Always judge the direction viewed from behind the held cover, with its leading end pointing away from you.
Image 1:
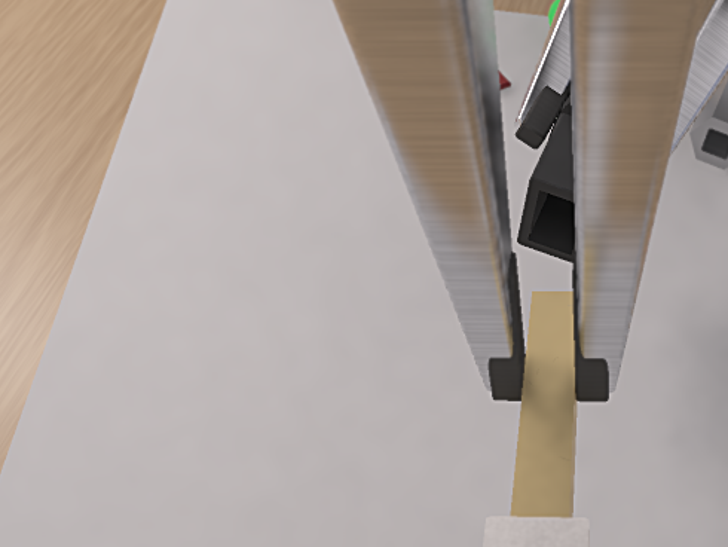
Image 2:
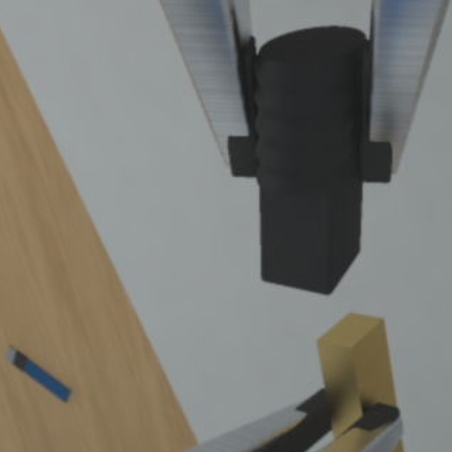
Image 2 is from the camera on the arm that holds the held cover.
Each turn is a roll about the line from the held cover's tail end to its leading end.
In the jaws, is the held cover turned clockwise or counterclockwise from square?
Clockwise
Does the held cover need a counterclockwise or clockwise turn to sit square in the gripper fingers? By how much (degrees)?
17° counterclockwise
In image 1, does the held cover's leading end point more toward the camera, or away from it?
Toward
